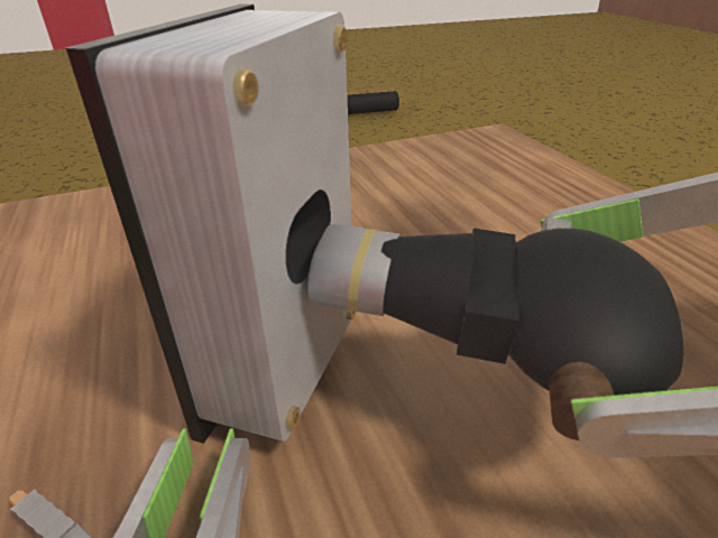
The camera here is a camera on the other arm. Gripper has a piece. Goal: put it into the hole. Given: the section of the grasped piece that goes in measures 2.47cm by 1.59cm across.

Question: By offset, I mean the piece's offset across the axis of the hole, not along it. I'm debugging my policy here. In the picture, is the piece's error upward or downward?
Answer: Downward
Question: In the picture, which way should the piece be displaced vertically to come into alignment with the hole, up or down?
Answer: Up
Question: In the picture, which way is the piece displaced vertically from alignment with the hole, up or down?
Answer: Down
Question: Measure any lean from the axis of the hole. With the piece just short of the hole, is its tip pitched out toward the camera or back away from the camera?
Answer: Out toward the camera
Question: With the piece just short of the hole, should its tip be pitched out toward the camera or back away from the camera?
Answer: Back away from the camera
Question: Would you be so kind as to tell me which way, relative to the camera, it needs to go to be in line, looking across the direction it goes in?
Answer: Toward the camera
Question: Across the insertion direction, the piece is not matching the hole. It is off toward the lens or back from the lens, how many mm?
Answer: Back from the lens, 6.7 mm.
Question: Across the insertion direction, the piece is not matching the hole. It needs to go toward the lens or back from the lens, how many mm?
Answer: Toward the lens, 6.7 mm.
